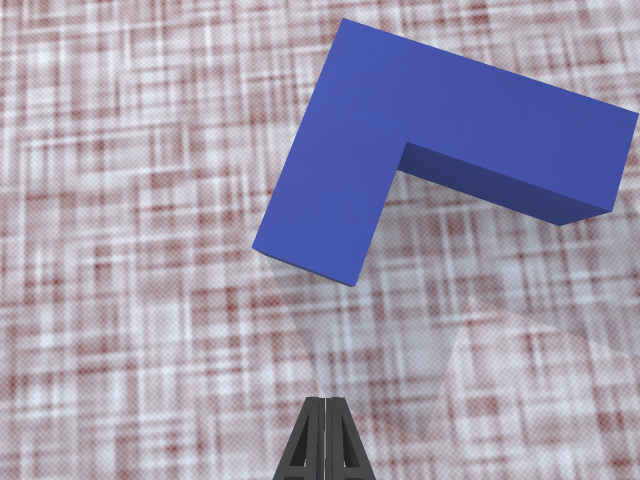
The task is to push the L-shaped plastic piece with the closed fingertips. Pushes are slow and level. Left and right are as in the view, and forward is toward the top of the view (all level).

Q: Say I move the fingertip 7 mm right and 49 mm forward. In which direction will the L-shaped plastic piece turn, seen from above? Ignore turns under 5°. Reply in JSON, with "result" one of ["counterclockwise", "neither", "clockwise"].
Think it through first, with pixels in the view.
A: The push goes from (325, 411) to (349, 223).
In the view, it goes mostly up.
The center of mass is at (416, 152).
The push's line passes left of the center of mass.
Pushing up, left of the center of mass, turns it clockwise.
Answer: {"result": "clockwise"}

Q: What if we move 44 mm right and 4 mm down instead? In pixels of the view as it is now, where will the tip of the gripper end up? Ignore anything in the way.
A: (493, 406)
